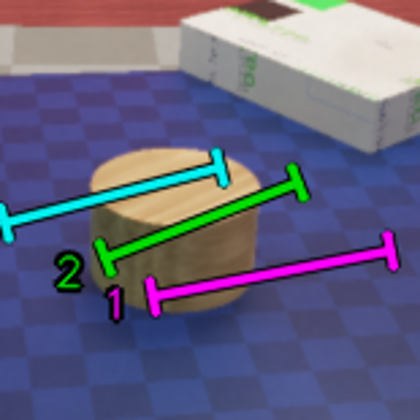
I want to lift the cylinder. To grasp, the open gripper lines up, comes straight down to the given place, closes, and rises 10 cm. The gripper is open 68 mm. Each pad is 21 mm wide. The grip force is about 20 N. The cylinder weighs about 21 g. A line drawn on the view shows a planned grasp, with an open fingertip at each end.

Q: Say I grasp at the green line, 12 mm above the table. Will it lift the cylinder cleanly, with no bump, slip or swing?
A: Yes
